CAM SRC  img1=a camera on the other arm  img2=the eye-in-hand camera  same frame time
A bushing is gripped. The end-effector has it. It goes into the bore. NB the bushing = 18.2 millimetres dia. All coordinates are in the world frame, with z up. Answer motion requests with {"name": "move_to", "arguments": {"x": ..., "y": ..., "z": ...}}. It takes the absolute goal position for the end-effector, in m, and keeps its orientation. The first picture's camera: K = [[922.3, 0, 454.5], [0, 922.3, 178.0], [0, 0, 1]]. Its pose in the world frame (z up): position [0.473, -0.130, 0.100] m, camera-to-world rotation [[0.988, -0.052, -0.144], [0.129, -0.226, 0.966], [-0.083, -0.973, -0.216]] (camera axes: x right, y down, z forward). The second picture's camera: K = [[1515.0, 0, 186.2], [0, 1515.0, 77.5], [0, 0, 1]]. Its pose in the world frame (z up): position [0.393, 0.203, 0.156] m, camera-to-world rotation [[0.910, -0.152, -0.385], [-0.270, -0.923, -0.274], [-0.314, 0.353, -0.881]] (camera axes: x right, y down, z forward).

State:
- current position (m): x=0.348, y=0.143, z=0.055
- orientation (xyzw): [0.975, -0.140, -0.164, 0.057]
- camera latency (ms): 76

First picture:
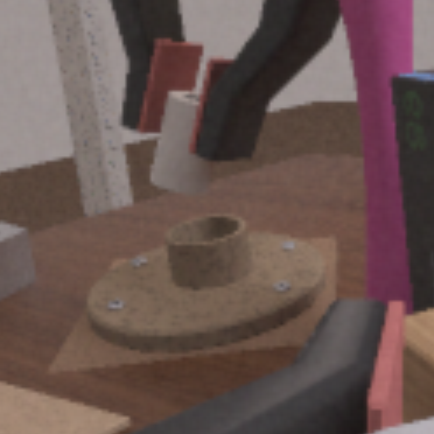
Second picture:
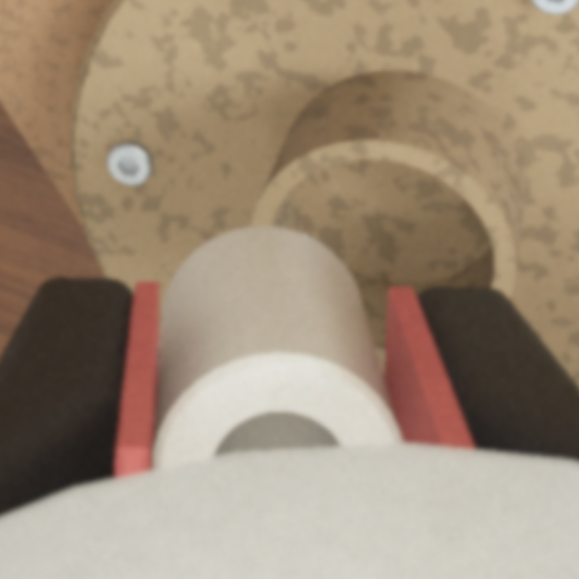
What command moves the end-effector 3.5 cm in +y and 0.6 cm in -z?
{"name": "move_to", "arguments": {"x": 0.348, "y": 0.178, "z": 0.049}}
